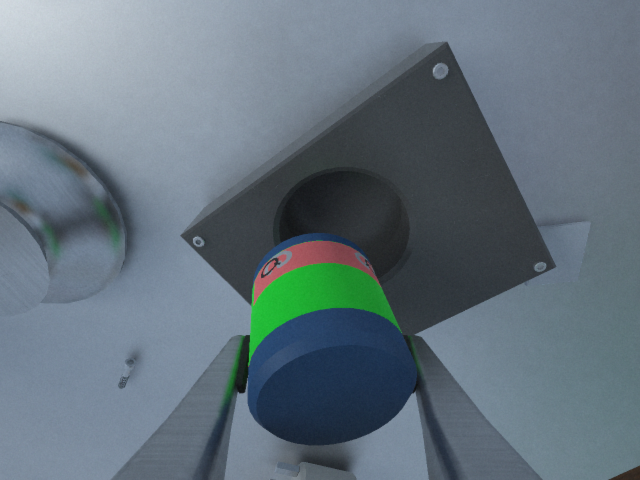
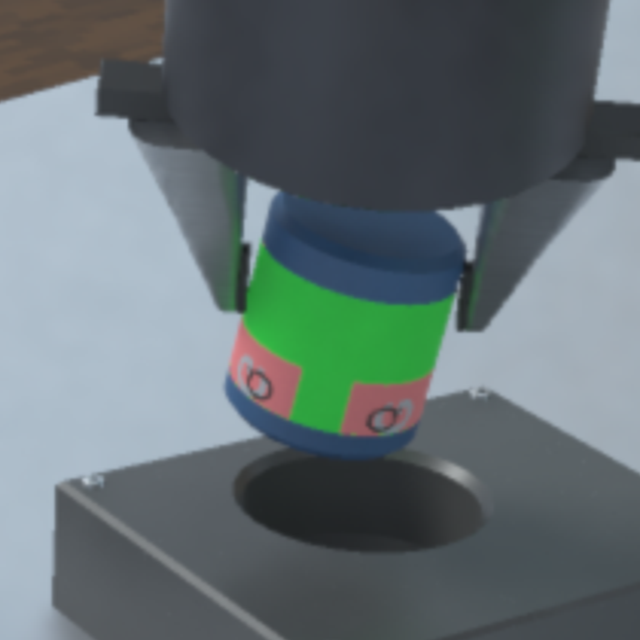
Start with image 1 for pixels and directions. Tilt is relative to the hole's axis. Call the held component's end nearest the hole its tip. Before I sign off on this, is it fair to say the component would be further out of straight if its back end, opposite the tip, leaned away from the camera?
Yes

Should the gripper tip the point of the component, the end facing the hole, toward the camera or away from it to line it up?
Away from it

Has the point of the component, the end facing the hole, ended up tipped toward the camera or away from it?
Toward the camera

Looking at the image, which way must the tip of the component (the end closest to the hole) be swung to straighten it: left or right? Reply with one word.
right

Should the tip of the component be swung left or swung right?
It should be swung right.

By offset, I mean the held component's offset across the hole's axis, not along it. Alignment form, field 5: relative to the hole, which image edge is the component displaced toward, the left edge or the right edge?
Left edge

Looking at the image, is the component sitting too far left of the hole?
Yes

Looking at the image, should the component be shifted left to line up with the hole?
No

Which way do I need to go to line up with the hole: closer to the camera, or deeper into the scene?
Closer to the camera.

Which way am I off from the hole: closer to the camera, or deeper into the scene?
Deeper into the scene.
